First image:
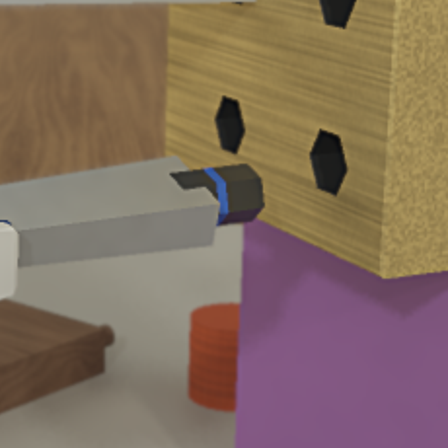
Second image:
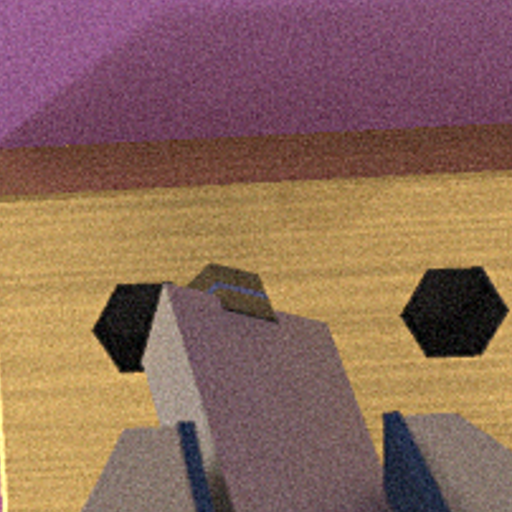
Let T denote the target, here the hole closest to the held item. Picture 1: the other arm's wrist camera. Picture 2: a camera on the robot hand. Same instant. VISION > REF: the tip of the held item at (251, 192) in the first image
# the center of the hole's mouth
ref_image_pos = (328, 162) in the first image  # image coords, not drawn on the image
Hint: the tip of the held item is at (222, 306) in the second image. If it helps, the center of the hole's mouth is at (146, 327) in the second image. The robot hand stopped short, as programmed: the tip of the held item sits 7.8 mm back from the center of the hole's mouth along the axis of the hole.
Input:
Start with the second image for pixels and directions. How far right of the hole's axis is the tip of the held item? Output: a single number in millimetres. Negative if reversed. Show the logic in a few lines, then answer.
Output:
Tip at (222, 306), hole at (146, 327)
Gap along the axis ≈ 7.8 mm
Pushed straight in, it lands at (212, 273)
Its miss has a component of 76.9 px right
Scale that way ≈ 12.21 px/mm
Offset = 76.9 / 12.21 = 6.3 mm
=> 6.3

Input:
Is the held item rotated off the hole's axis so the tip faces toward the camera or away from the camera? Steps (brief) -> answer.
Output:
If it were straight, the held item would be seen about 21° from end-on
It's seen about 19° from end-on
Its tail end leans 21 - 19 = 2° toward the camera, so its tip points away from the camera
=> away

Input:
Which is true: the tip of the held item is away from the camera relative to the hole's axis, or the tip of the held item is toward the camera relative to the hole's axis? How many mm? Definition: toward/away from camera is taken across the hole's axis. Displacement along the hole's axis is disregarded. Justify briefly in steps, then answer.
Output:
The second image: tip at (222, 306), hole at (146, 327)
The first image: tip at (251, 192), hole at (328, 162)
Let g be the gap along the axis, d the offset away from the second image's camera, and s the offset to the right in the second image
s ≈ 6.3 mm
In the second image it looks -0.7 mm out along the axis: 0.36 g + 0.93 d - 0.06 s = -0.7
In the first image it looks 10.1 mm out along the axis: 0.84 g - 0.04 d + 0.54 s = 10.1
Solving: g = 7.8 mm, d = -3.4 mm
=> 3.4 mm toward

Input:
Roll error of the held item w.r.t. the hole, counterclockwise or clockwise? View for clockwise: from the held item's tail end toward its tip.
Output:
clockwise
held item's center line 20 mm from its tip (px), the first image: (109, 211)
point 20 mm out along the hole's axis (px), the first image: (188, 175)
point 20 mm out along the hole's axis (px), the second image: (163, 431)
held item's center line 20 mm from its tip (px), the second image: (255, 404)
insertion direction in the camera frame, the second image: [0.01, -0.22, 0.98]
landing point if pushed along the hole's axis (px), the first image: (303, 186)

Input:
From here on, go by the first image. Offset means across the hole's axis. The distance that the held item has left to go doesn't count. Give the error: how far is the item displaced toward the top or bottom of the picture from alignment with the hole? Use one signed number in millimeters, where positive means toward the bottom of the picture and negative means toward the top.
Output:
+2.8 mm

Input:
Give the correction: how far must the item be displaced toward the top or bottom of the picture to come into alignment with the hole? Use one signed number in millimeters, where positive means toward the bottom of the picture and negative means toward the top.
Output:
-2.8 mm
